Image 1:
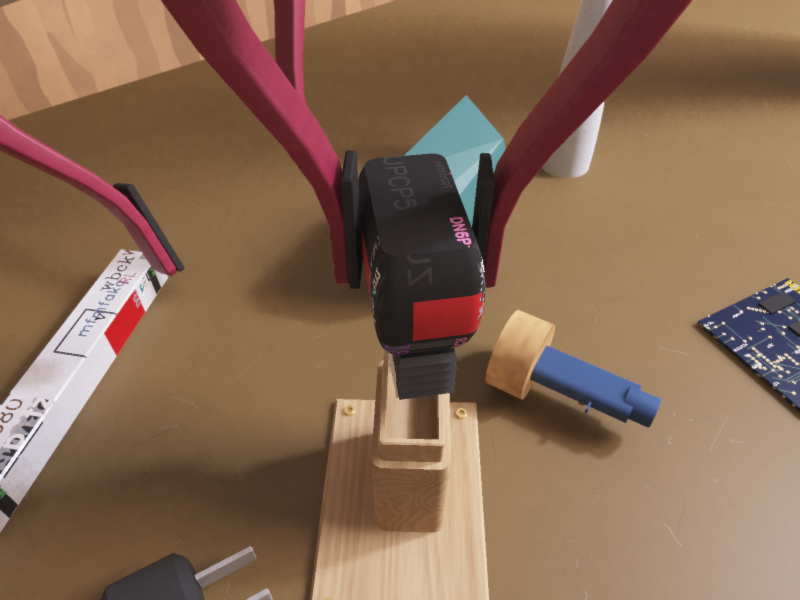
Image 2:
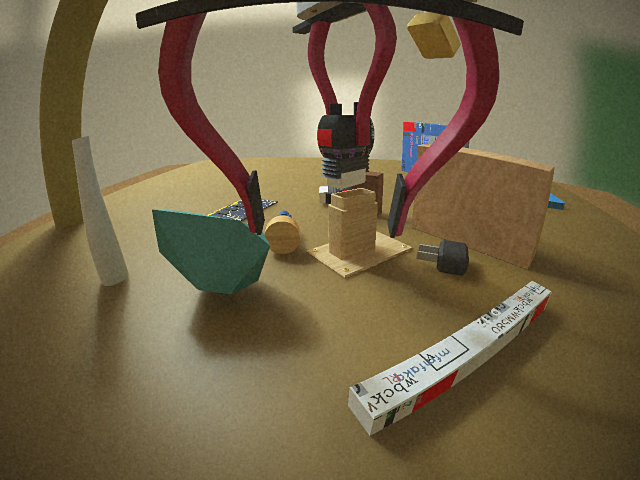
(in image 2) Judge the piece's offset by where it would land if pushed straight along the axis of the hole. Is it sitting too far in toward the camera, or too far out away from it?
Too far in toward the camera
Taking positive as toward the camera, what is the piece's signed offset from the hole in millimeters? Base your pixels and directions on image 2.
+4.4 mm
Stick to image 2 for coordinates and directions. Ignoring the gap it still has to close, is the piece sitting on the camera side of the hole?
Yes
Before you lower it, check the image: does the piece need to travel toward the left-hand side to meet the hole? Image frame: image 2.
No
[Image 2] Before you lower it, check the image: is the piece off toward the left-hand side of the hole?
Yes
